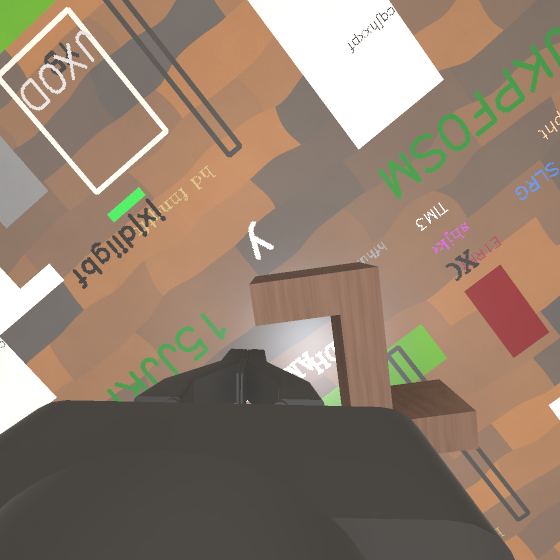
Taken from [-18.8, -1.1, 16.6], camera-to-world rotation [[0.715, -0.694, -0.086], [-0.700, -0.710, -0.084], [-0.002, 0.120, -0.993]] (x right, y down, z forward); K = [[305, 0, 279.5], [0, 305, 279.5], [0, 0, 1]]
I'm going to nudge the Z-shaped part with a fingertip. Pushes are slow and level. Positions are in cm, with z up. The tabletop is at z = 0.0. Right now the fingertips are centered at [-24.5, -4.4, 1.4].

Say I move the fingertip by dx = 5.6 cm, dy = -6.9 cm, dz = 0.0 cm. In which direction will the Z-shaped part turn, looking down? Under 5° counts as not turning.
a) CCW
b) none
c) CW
a

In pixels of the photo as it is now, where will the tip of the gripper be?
[416, 386]

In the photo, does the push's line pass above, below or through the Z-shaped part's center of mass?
Below it

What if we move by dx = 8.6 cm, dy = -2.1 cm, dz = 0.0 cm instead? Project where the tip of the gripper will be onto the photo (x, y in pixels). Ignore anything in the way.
[397, 281]

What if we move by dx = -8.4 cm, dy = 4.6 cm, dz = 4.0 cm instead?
[7, 469]

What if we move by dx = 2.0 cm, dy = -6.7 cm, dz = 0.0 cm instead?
[363, 427]

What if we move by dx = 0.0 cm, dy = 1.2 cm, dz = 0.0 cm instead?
[230, 351]

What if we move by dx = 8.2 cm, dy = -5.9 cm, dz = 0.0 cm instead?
[441, 338]
